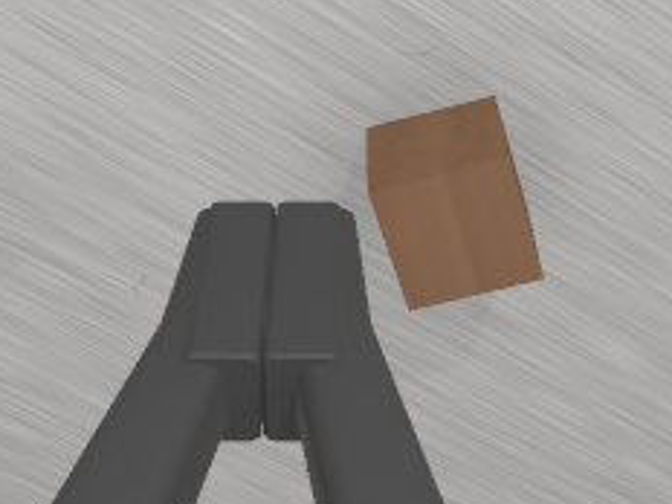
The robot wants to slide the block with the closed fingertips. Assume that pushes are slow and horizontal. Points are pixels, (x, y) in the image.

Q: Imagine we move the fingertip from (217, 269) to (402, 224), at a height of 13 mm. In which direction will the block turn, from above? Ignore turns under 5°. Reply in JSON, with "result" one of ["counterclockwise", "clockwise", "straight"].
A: {"result": "straight"}

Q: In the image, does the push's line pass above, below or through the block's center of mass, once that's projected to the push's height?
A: Through it
